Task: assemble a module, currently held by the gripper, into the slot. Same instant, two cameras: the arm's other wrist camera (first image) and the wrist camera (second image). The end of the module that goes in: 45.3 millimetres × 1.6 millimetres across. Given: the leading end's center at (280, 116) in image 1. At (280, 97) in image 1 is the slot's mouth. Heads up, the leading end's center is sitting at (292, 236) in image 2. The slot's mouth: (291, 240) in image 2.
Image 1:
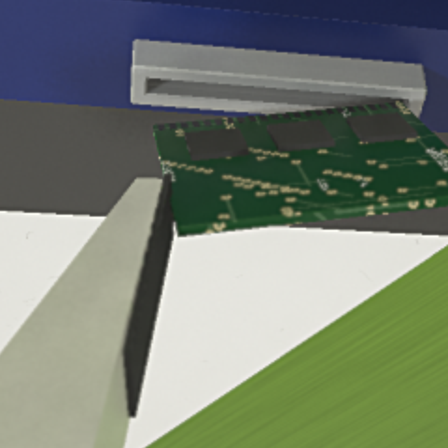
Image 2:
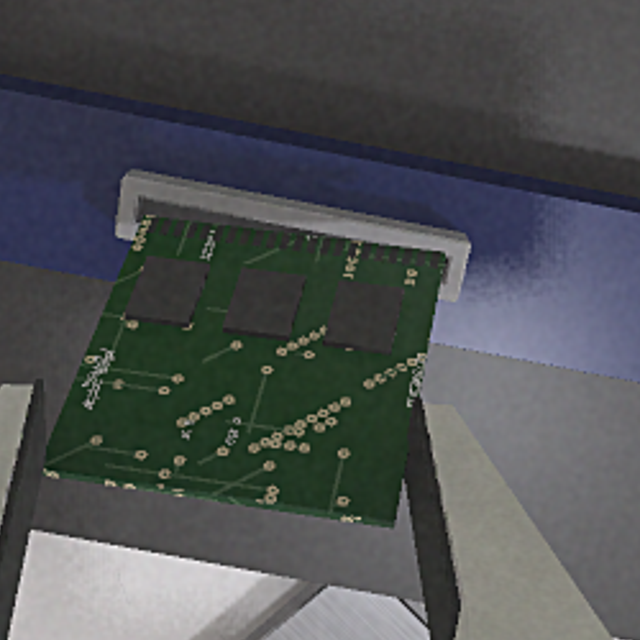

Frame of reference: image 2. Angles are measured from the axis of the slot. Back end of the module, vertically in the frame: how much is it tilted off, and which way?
29°, down
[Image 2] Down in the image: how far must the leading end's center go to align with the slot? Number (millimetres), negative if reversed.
1
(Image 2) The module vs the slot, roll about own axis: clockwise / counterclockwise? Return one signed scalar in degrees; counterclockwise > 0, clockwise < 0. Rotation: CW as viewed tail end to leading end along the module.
8
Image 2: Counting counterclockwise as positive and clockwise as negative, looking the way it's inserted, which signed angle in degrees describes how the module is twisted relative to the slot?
8°
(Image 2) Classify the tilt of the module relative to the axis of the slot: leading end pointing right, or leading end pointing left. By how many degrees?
Right, 9 deg
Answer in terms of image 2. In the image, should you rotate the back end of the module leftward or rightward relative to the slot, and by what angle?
Rightward, 9°
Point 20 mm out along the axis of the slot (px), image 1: (284, 180)
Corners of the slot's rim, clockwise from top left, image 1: (147, 79), (409, 100), (405, 115), (147, 94)
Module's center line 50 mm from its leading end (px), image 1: (339, 213)
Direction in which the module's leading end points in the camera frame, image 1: [-0.24, -0.37, 0.90]
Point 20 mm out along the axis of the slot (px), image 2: (286, 269)
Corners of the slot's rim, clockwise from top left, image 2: (138, 198), (448, 257), (443, 281), (134, 222)
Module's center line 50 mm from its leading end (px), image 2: (213, 496)
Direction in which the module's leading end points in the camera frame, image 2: [0.20, -0.75, 0.63]
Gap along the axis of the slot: 4 mm
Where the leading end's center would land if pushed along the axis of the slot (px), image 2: (293, 231)
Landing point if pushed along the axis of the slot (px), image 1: (279, 102)
